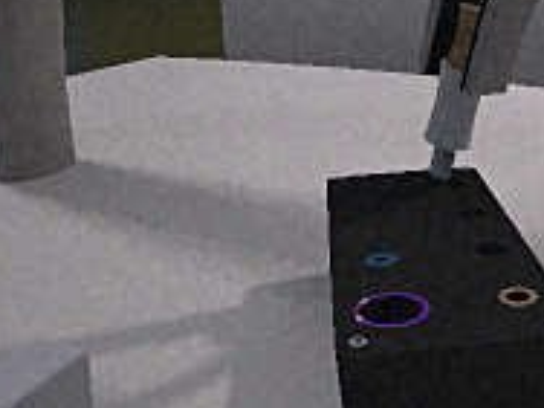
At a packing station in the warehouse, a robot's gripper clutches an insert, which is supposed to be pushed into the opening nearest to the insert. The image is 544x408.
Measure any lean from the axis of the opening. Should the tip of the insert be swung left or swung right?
It should be swung right.

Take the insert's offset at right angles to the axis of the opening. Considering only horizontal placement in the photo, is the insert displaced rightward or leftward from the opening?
It's displaced leftward.
